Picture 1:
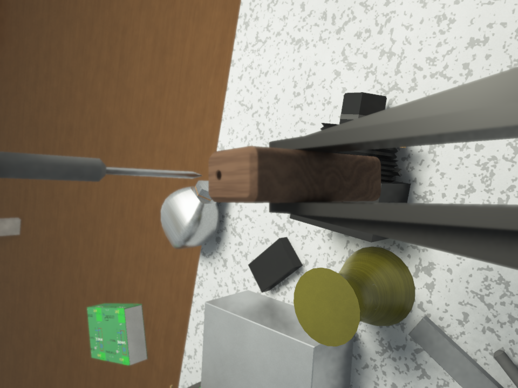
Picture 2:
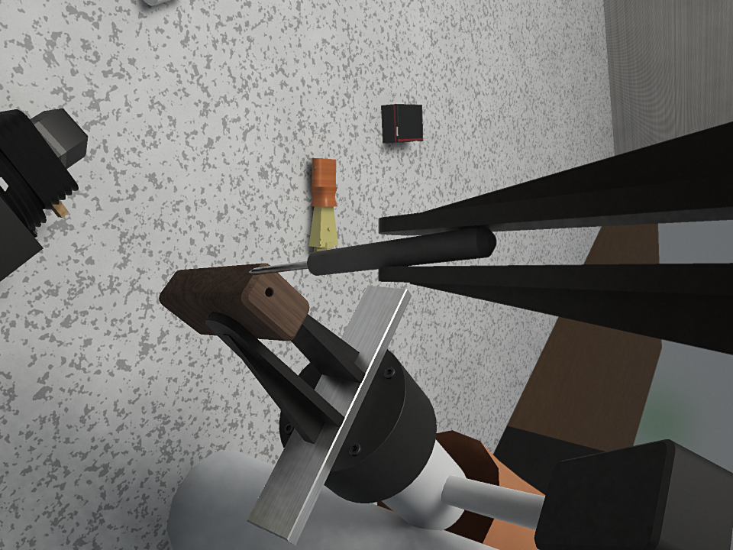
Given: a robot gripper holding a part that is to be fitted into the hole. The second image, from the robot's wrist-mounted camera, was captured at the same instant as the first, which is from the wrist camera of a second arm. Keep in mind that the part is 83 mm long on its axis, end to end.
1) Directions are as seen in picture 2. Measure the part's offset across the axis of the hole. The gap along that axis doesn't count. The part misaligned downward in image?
No
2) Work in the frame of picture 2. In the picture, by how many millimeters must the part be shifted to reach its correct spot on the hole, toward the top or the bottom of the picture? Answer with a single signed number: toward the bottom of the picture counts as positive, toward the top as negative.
+6 mm
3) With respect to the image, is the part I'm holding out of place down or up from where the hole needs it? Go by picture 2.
up
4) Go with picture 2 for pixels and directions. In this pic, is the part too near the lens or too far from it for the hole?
Too near
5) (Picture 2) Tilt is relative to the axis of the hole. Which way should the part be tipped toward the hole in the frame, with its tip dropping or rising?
rising
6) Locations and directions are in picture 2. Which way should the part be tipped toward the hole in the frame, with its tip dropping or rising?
rising
